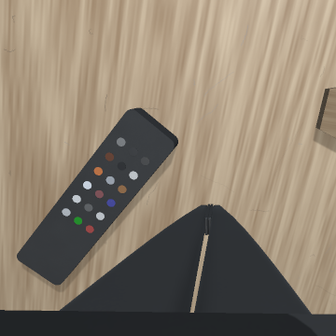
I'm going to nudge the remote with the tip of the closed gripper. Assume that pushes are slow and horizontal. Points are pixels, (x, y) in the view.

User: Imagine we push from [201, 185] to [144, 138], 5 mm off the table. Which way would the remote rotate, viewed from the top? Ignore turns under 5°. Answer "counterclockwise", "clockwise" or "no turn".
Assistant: counterclockwise
